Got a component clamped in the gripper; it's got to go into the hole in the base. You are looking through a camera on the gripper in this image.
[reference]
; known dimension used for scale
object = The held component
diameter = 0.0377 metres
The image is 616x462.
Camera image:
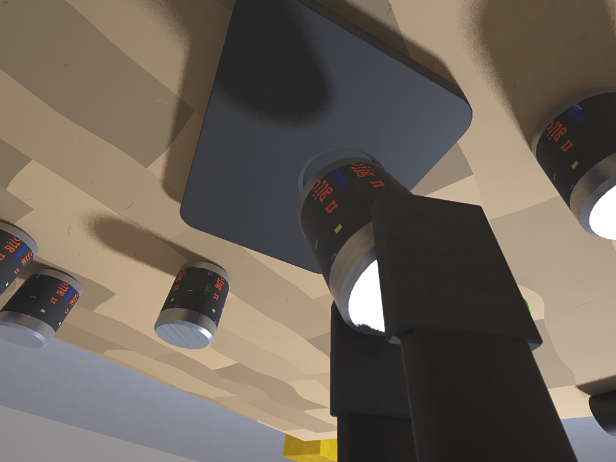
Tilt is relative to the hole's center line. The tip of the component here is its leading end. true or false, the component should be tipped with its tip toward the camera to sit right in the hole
true
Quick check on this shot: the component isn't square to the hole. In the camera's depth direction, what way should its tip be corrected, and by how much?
Toward the camera, 11.4°
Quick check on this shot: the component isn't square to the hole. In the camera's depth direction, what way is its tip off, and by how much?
Away from the camera, 11.4°
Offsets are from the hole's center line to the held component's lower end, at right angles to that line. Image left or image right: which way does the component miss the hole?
Image right
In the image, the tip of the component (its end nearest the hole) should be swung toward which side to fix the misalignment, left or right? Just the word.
right
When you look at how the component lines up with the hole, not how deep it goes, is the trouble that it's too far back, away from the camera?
No
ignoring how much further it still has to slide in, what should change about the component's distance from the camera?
make it farther
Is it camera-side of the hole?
Yes.
